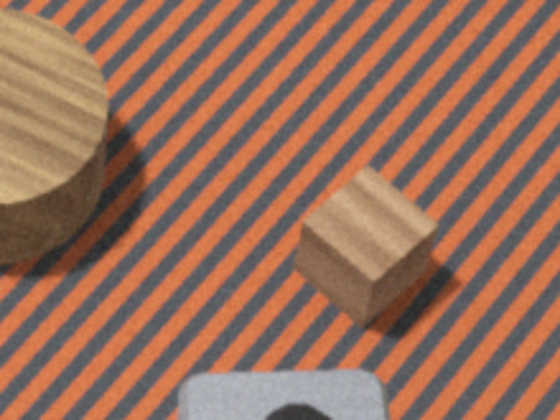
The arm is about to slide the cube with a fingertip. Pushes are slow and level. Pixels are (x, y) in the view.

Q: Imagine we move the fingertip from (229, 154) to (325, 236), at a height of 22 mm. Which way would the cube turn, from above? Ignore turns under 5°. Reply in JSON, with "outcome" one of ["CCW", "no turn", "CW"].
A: {"outcome": "CCW"}
